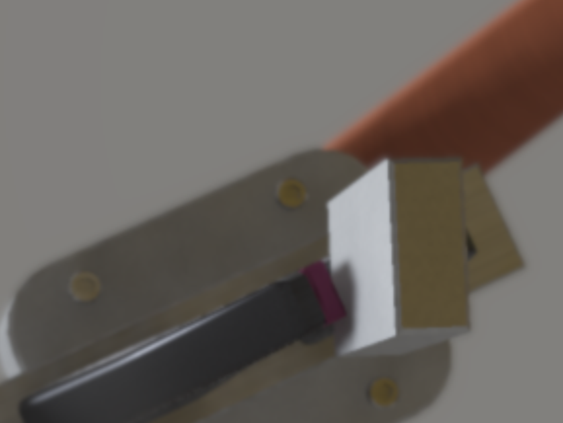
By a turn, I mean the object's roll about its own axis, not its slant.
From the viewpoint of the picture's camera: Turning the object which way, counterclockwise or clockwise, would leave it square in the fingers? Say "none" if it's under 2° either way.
counterclockwise
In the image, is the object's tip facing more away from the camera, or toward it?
toward
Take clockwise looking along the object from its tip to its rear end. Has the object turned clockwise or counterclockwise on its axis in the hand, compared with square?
clockwise
